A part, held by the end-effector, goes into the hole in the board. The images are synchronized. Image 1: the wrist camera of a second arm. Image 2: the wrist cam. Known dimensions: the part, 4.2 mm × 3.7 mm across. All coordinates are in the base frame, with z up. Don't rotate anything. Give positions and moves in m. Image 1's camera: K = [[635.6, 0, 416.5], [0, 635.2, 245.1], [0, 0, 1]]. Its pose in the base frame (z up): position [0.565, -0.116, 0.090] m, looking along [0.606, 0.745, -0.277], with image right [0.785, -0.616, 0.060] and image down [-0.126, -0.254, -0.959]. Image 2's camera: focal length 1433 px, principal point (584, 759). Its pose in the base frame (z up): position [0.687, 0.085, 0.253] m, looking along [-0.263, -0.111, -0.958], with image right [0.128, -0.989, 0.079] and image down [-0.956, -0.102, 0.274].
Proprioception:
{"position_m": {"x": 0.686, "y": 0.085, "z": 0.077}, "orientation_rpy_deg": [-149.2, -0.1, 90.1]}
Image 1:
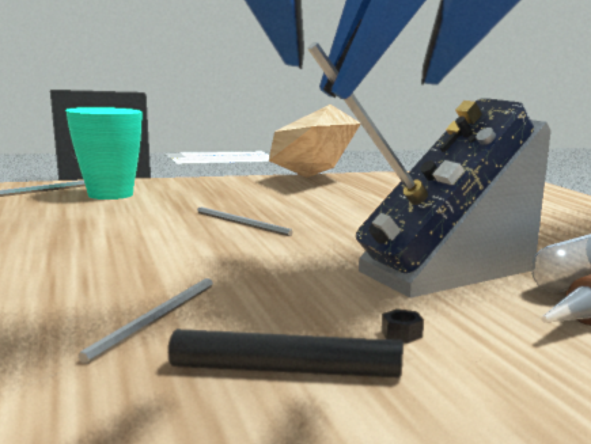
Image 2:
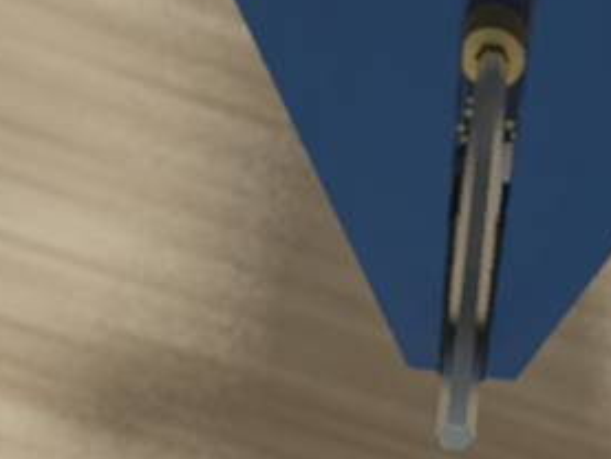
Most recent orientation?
[-149.2, -0.1, 90.1]

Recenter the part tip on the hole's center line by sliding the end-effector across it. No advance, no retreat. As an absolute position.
{"x": 0.686, "y": 0.085, "z": 0.077}
